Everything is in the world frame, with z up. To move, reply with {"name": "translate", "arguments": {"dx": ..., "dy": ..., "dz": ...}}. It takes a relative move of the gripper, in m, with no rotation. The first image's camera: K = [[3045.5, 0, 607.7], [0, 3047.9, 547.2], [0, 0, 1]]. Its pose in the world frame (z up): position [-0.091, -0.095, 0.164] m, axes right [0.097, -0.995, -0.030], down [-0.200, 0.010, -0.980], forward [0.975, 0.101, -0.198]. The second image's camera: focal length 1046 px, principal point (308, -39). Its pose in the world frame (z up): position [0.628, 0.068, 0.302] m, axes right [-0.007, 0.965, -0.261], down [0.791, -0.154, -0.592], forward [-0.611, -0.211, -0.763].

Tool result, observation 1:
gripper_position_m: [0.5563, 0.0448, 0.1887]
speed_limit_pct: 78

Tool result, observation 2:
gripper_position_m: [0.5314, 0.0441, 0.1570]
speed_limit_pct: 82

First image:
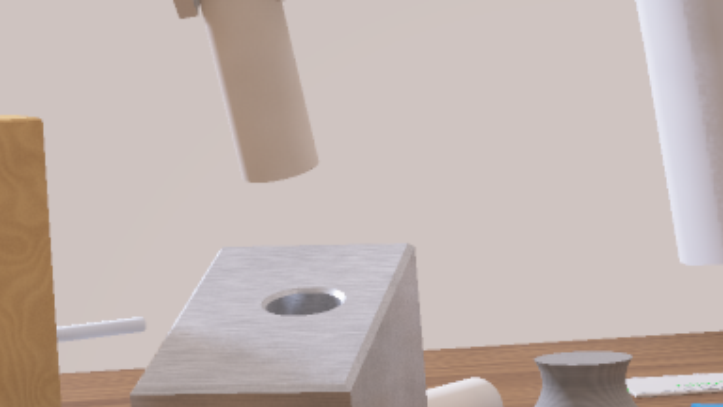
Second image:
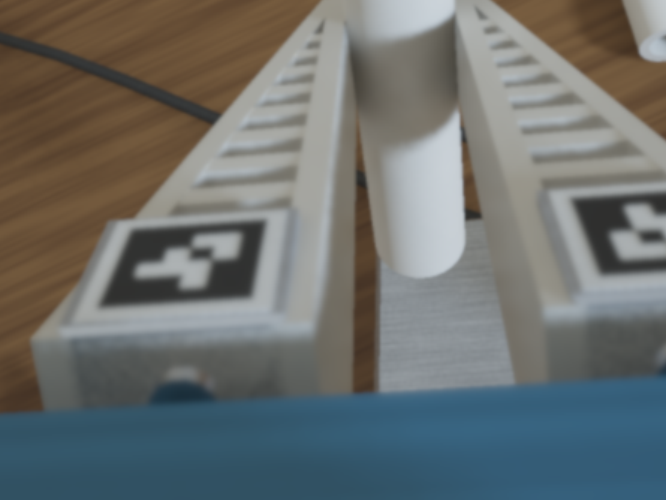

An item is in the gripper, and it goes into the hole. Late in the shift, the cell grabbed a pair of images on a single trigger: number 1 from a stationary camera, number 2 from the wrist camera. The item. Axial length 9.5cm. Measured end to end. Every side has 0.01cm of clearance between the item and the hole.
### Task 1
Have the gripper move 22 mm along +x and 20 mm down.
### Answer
{"name": "translate", "arguments": {"dx": 0.0220, "dy": 0.0000, "dz": -0.0200}}
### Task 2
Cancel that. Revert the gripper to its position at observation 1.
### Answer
{"name": "translate", "arguments": {"dx": 0.0249, "dy": 0.0007, "dz": 0.0317}}
